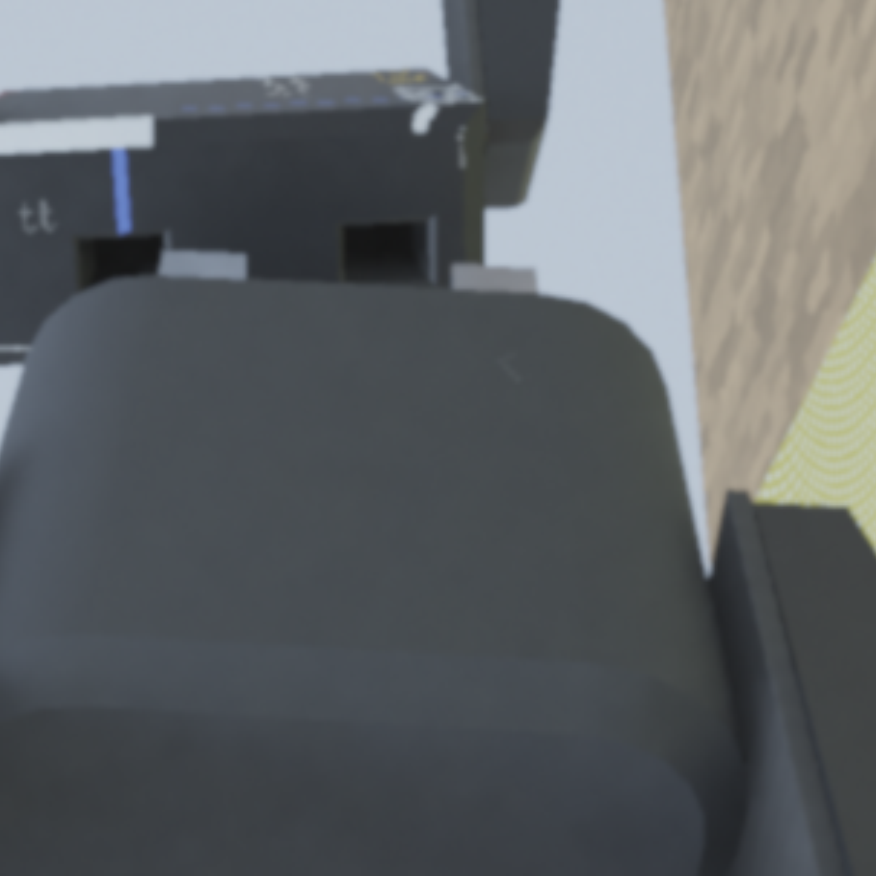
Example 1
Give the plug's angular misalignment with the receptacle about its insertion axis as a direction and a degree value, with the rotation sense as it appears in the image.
clockwise 5 deg
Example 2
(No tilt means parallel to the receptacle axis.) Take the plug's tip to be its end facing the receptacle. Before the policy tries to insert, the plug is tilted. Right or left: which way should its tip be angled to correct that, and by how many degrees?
Left, 4 degrees
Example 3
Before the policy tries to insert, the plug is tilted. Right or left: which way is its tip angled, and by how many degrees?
Right, 4 degrees
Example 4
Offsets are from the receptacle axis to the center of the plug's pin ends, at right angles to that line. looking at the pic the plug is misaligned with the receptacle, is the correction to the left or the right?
to the left
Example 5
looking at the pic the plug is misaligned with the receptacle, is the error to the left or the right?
to the right
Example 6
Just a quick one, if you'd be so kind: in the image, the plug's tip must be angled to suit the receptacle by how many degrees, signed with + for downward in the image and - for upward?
+19°
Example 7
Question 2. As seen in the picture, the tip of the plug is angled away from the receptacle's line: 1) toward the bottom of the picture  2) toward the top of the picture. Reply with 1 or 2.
2
